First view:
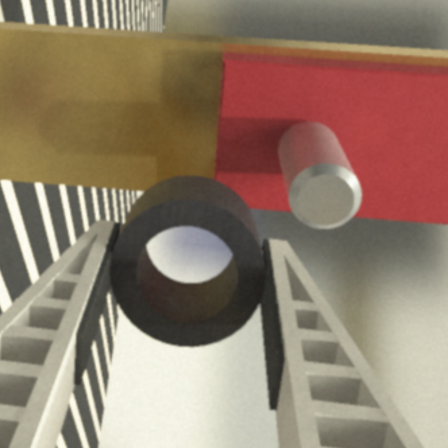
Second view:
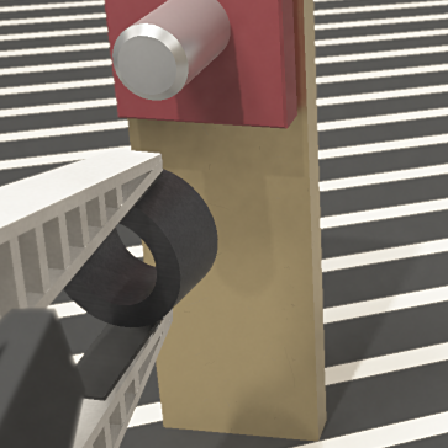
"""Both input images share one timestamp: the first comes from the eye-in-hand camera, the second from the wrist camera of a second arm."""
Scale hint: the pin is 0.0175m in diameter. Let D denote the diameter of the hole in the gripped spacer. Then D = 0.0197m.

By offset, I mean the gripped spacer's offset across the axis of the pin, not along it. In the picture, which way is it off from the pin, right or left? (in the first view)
left
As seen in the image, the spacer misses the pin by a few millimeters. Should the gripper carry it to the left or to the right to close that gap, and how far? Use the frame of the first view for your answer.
To the right, 32 mm
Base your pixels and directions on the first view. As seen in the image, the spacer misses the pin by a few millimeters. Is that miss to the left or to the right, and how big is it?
To the left, 32 mm
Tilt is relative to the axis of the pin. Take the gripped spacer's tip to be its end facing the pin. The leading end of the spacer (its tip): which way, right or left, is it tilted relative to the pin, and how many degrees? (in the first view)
Left, 2°
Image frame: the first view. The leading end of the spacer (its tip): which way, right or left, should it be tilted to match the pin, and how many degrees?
Right, 2°
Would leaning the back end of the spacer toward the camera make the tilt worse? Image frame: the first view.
Yes
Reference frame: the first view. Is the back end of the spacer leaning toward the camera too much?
Yes
